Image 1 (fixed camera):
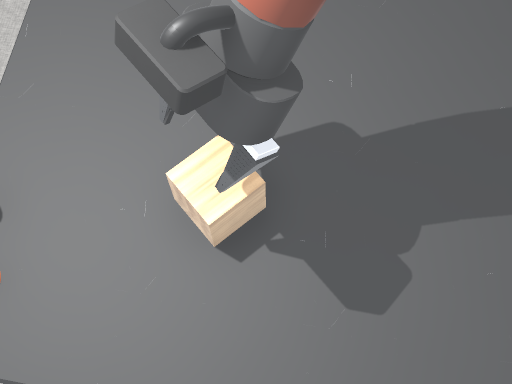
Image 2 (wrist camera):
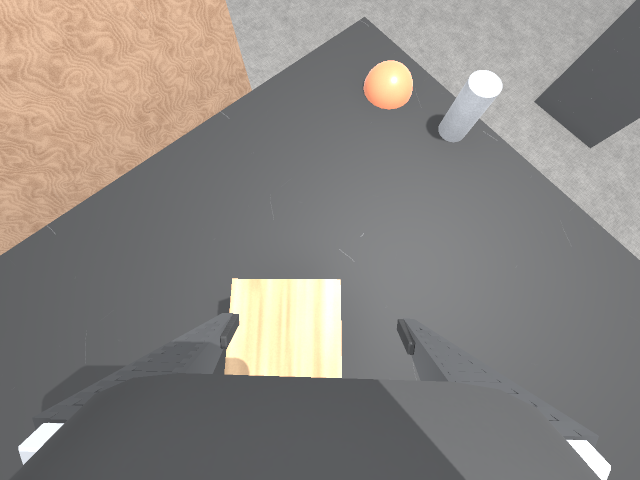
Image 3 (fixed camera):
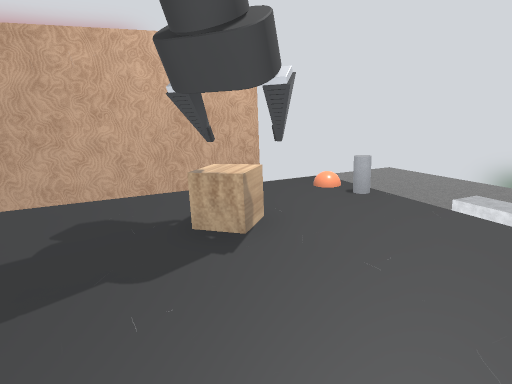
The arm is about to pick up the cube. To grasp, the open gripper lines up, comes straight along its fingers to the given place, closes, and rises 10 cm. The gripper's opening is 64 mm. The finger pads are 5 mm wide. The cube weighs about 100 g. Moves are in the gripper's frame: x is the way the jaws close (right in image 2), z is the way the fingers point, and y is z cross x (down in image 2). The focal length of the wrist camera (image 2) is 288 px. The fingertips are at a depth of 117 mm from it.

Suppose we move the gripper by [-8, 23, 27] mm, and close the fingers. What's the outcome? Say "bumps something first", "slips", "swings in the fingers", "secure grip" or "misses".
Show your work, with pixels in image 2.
Open fingertips: [240, 330] and [363, 334]
Their height above the table: 47 mm
Way in: a finger hits the cube at [226, 347].
Answer: bumps something first
